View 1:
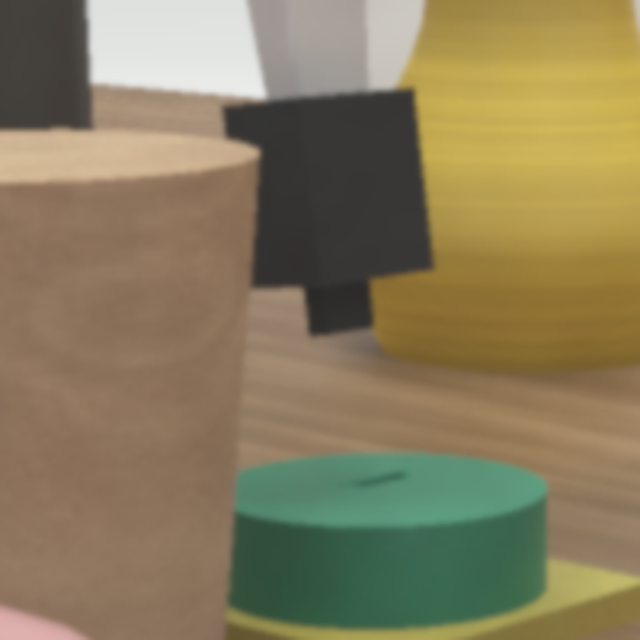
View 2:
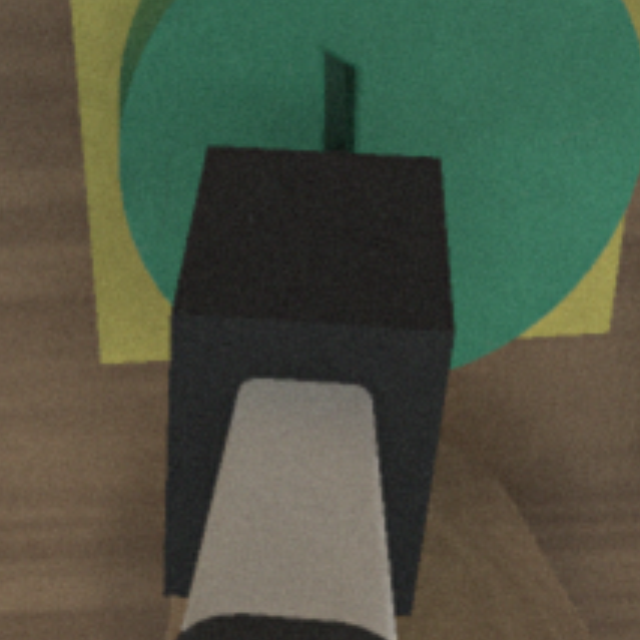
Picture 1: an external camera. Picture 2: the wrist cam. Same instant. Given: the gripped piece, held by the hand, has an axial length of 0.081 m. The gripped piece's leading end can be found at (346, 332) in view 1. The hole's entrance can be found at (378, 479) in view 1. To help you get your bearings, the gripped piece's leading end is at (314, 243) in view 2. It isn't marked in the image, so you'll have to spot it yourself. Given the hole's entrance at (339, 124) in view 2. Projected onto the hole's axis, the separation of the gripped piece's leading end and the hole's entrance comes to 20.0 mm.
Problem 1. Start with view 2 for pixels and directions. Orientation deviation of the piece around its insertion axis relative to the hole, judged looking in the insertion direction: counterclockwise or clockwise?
clockwise
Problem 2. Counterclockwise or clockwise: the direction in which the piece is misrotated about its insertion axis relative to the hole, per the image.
clockwise
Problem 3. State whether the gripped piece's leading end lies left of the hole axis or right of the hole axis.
left
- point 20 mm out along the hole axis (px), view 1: (375, 334)
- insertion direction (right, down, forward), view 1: [-0.01, 0.96, 0.30]
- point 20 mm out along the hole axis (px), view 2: (371, 224)
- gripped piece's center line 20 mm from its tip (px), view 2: (304, 377)
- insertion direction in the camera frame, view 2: [0.00, -0.61, 0.79]
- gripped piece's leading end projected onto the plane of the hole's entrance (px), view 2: (289, 141)
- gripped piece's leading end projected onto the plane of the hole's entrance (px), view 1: (349, 476)
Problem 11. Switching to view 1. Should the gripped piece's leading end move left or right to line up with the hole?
right
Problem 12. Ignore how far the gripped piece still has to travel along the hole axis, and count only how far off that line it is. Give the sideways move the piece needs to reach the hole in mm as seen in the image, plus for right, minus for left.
+3.9 mm
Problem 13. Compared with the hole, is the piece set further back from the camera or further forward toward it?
Further back
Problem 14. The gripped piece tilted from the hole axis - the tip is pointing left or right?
right
